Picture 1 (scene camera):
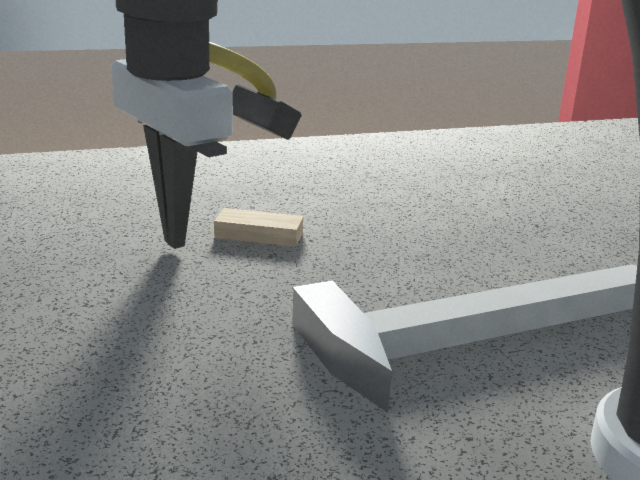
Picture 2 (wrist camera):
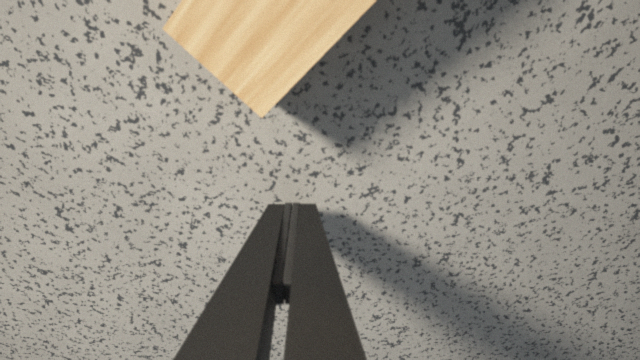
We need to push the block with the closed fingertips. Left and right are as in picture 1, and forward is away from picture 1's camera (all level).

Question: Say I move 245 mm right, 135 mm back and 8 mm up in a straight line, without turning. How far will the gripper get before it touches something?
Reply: About 205 mm
